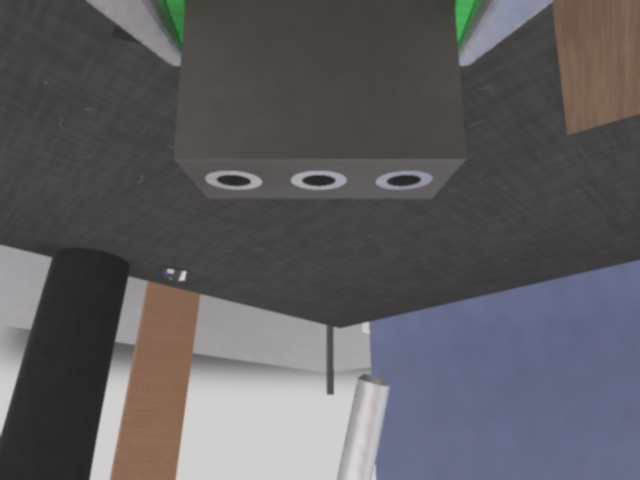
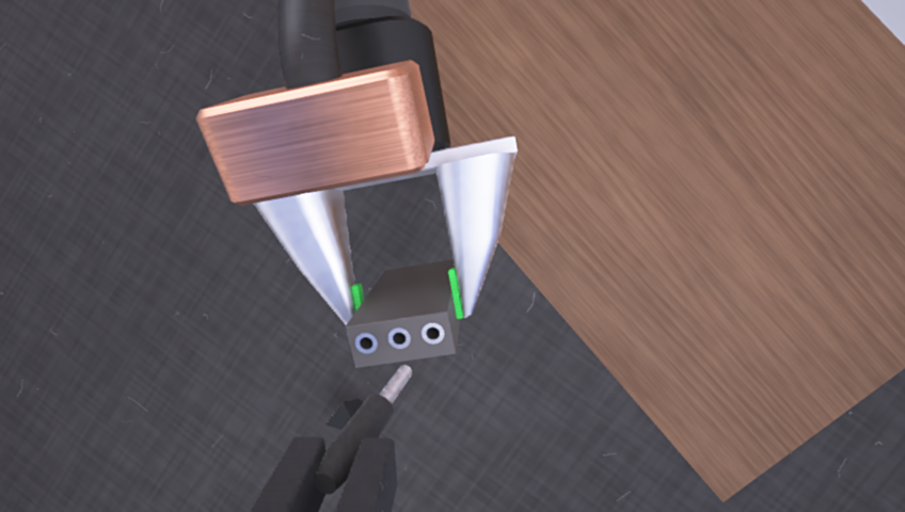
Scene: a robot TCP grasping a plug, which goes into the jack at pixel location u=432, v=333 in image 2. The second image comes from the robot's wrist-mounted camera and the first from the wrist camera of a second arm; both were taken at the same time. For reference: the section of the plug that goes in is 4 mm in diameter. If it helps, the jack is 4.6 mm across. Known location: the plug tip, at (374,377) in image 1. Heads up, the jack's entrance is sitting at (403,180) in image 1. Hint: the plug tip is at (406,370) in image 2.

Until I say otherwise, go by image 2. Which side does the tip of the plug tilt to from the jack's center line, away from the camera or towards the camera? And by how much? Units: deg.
towards, 7 degrees

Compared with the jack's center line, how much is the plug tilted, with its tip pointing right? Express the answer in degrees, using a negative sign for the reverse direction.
11

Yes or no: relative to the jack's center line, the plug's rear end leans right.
no

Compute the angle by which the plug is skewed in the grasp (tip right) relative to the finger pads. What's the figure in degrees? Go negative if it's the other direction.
13

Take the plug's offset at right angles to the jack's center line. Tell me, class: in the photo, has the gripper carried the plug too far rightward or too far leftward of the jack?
It has carried it too far leftward.

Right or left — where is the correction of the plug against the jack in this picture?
Right
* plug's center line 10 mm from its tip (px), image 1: (357,463)
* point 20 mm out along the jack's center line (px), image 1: (410,330)
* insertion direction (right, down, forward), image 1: [0.00, -0.98, 0.20]
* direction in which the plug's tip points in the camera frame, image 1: [0.23, -0.96, 0.18]
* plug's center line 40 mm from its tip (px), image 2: (333,471)
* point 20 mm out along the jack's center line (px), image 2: (425,361)
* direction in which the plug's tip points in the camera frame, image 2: [0.28, -0.30, 0.91]
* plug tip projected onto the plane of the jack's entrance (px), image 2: (418,332)
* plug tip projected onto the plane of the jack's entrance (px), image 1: (369,177)

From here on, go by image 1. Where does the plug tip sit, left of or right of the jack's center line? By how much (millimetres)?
left, 4.5 mm
